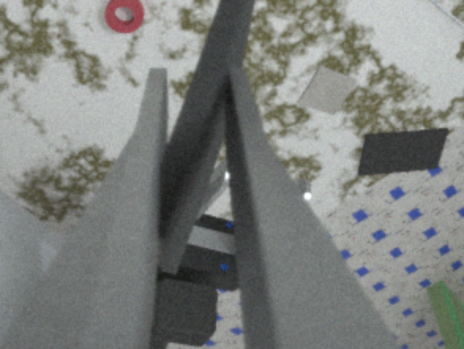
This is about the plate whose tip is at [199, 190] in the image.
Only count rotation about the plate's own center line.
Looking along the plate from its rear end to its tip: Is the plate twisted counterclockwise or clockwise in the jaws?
Clockwise
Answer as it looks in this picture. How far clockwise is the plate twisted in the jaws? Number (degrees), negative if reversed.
18.5
